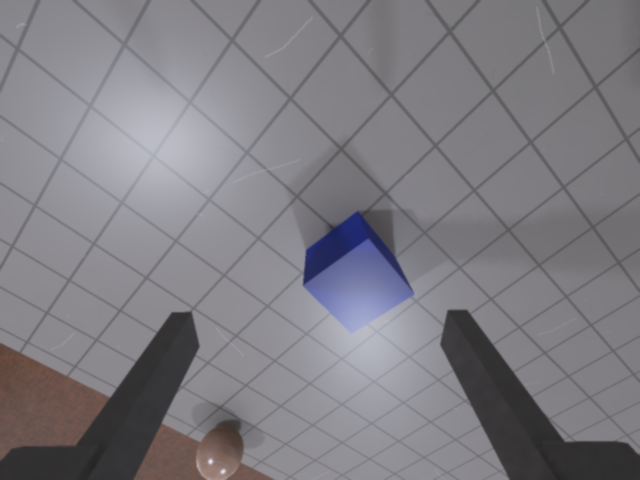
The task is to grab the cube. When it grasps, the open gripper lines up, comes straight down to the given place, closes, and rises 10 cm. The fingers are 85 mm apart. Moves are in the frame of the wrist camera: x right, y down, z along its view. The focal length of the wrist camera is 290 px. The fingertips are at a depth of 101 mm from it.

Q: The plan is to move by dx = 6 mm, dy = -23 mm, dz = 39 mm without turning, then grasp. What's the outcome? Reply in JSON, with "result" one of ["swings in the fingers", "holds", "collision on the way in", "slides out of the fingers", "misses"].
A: {"result": "slides out of the fingers"}

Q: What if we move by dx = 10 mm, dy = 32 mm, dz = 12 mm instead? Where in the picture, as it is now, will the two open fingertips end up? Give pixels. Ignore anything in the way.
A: [235, 398] and [452, 396]

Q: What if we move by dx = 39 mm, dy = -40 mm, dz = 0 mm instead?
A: [308, 211] and [552, 209]

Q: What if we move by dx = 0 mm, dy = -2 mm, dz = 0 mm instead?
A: [197, 319] and [441, 317]

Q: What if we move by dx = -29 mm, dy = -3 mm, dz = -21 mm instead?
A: [58, 339] and [368, 337]

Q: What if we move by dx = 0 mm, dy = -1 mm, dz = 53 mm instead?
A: [239, 294] and [400, 293]

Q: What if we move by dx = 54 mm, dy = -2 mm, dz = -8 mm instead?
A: [356, 326] and [621, 324]

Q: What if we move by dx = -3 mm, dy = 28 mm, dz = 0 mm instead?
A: [190, 407] and [434, 405]

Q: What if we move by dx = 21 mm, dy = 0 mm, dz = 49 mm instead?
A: [277, 298] and [442, 297]
